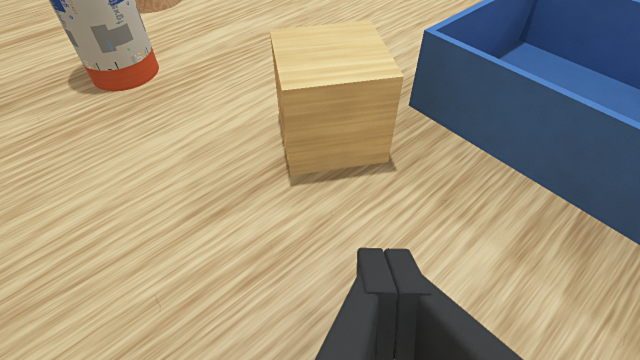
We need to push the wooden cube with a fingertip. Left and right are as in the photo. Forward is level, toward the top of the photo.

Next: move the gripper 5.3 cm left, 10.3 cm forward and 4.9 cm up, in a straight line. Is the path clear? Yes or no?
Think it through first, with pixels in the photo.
Path of the gripper's tip: (382, 278) to (250, 16)
Height above the table: 1.3 cm to 6.3 cm
After 6.9 cm, a finger hits the wooden cube at (283, 93).
Answer: No
